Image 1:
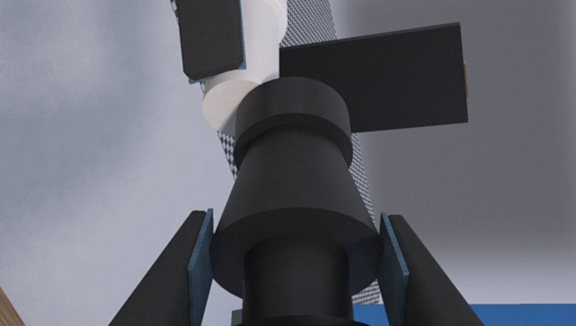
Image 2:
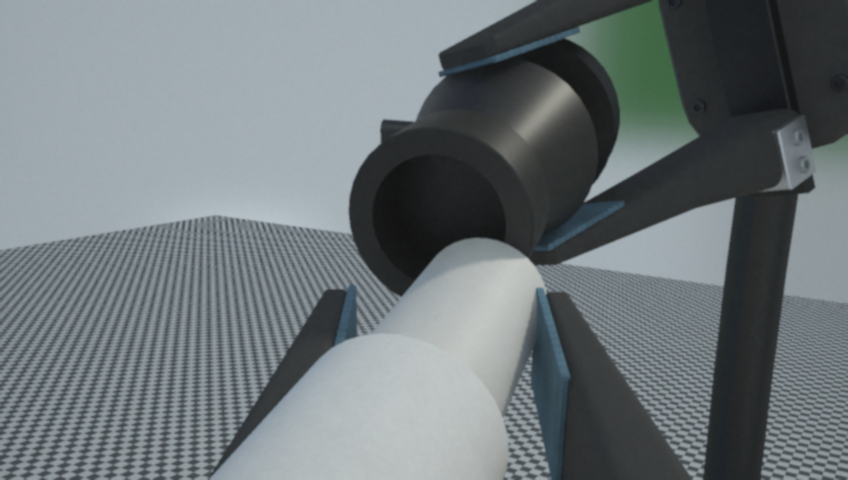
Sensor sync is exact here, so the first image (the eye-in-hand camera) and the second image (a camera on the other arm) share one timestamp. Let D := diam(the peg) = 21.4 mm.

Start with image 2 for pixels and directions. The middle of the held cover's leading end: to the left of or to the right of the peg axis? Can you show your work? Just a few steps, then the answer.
Leading end at (437,222), peg at (484,298)
Gap along the axis ≈ 0.2 mm
Pushed straight on, it lands at (437,222)
Its miss has a component of 48.1 px left
Scale that way ≈ 5.84 px/mm
Offset = 48.1 / 5.84 = 8.2 mm
=> left
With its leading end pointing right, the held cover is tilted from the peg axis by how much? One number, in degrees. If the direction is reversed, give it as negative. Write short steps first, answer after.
Leading end at (437,222)
50 mm back along its center line: (504,151)
If it were straight, that would be at (504,151)
The difference has a component of 0.0 px left
At about 4.51 px/mm, that's 0.0 / 4.51 = 0.0 mm
Its tail end leans asin(0.0 / 50) = 0° that way
=> 0
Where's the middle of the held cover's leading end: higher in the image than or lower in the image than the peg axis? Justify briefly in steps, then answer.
Leading end at (437,222), peg at (484,298)
Gap along the axis ≈ 0.2 mm
Pushed straight on, it lands at (437,222)
Its miss has a component of 70.1 px toward the top of the picture
Scale that way ≈ 5.59 px/mm
Offset = 70.1 / 5.59 = 12.5 mm
=> higher
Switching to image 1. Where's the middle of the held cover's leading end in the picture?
(292,120)
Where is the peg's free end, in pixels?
(240,109)
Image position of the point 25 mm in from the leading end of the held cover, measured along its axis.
(294,186)
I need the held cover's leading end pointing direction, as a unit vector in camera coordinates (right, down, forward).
[-0.01, -0.73, 0.68]
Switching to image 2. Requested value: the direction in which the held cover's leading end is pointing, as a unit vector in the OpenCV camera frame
[-0.30, 0.33, -0.89]
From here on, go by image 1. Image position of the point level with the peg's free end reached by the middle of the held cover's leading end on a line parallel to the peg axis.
(292,120)
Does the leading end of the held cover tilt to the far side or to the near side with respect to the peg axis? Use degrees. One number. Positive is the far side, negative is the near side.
0
